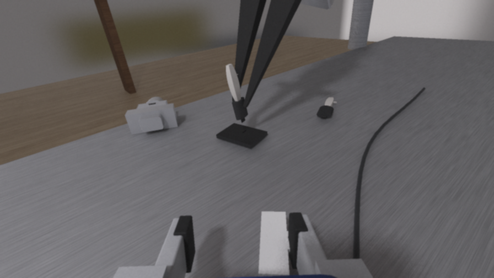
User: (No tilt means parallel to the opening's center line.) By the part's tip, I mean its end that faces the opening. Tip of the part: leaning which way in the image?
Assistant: Right
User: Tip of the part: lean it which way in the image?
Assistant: Left
